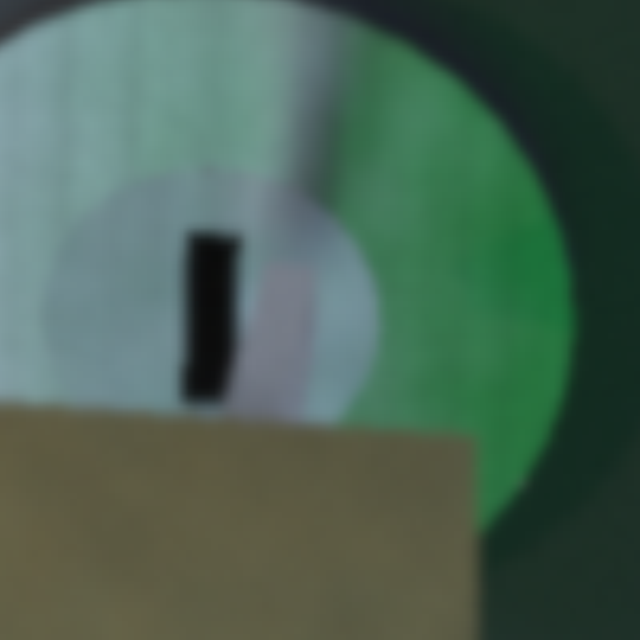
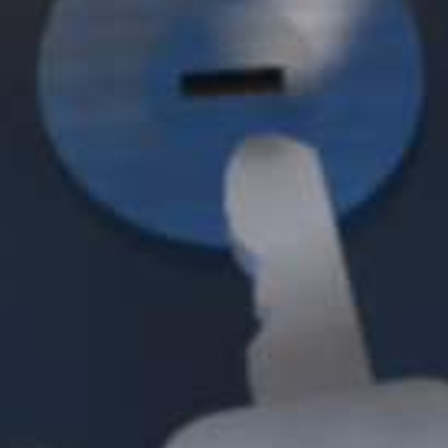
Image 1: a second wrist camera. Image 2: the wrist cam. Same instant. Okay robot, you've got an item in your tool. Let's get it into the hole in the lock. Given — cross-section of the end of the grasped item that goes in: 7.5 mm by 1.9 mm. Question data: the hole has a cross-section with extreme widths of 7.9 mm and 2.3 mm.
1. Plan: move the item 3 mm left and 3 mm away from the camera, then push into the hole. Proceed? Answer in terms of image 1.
Not yet. Swing the item's tail end 3° right and 11° away from the camera, pivoting on its leading end. Twist it 2° counterclockwise, as seen from its tail end. Then make that move, and guide it straight in.
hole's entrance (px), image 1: (210, 318)
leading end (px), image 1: (291, 327)
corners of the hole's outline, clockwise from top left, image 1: (184, 229), (242, 232), (236, 406), (179, 403)
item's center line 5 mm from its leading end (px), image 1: (276, 382)
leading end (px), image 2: (260, 146)
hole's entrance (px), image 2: (232, 81)
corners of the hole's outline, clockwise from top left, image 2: (178, 72), (283, 64), (285, 91), (181, 98)
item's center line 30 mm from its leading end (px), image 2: (313, 412)
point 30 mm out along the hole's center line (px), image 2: (188, 351)
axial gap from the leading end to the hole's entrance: 4 mm
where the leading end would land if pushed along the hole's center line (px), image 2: (264, 119)
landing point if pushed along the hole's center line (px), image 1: (299, 275)
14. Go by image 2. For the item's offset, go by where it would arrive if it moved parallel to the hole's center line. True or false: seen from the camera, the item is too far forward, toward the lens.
False
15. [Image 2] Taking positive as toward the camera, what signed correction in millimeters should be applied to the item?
+3 mm
